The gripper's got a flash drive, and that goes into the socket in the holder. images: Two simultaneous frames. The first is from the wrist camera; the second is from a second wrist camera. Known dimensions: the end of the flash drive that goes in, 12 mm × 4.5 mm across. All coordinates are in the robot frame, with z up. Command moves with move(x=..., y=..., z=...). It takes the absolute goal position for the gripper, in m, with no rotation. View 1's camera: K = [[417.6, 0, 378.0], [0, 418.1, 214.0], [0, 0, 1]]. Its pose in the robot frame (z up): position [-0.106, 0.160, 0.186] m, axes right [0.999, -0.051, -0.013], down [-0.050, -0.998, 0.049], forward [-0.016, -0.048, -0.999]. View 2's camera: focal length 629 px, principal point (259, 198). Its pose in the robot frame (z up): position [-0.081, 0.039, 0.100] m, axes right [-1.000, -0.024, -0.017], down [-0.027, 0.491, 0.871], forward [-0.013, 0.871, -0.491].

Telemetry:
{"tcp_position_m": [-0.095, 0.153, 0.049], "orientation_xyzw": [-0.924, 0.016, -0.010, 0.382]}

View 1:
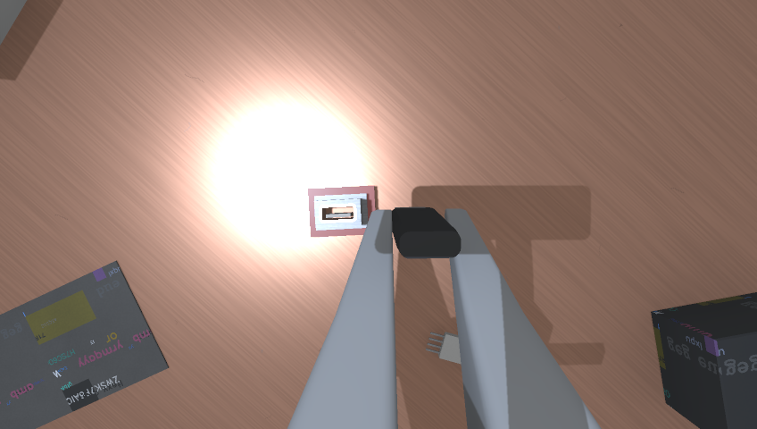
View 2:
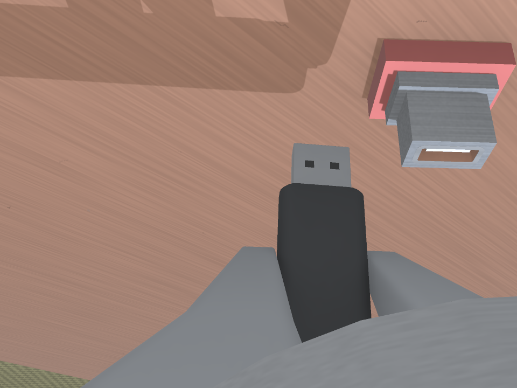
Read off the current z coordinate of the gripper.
0.049 m

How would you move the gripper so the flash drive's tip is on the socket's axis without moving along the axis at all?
move(x=-0.123, y=0.154, z=0.049)
